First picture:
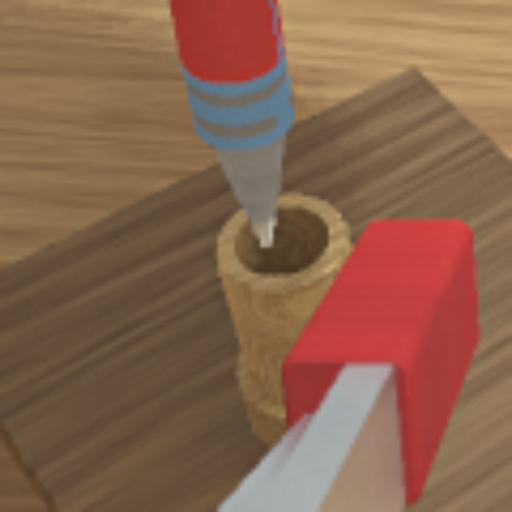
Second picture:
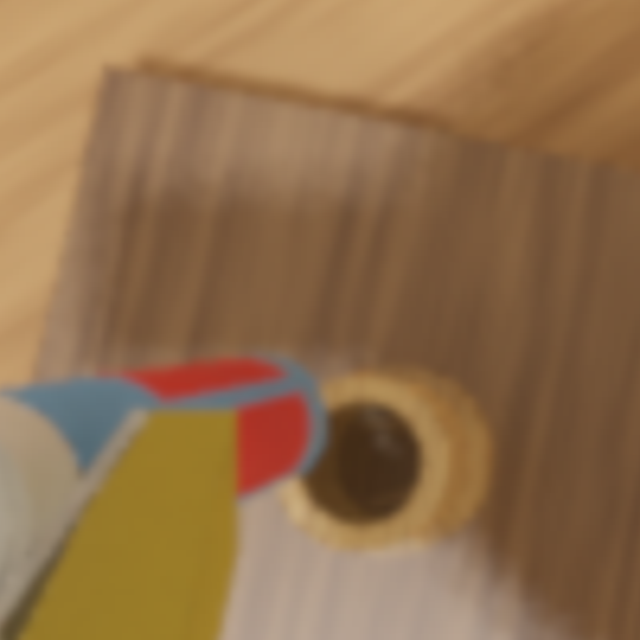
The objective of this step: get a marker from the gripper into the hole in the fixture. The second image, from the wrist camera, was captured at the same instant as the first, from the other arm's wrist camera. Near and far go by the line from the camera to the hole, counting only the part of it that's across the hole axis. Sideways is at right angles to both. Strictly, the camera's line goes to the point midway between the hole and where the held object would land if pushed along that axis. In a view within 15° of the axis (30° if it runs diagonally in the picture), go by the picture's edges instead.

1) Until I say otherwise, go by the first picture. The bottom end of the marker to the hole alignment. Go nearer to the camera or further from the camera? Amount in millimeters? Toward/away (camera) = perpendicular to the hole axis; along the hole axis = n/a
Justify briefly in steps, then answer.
Leading end at (266,244), hole at (281,240)
Gap along the axis ≈ 9.4 mm
Pushed straight in, it lands at (276,281)
Its miss has a component of 39.1 px nearer to the camera
Scale that way ≈ 4.48 px/mm
Offset = 39.1 / 4.48 = 8.7 mm
Answer: further, 8.7 mm
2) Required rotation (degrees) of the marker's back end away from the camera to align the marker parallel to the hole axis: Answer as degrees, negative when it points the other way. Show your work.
Leading end at (266,244)
30 mm back along its center line: (242,104)
If it were straight, that would be at (233,110)
The difference has a component of 3.8 px further from the camera
At about 4.64 px/mm, that's 3.8 / 4.64 = 0.8 mm
Its back end leans asin(0.8 / 30) = 2° that way, so its leading end points nearer to the camera
Answer: -2
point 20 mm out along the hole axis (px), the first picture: (262,157)
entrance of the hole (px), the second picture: (361,463)
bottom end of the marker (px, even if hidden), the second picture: (300,409)
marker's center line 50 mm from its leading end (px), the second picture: (222,432)
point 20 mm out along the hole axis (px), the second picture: (338,465)
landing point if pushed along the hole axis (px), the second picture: (312,409)
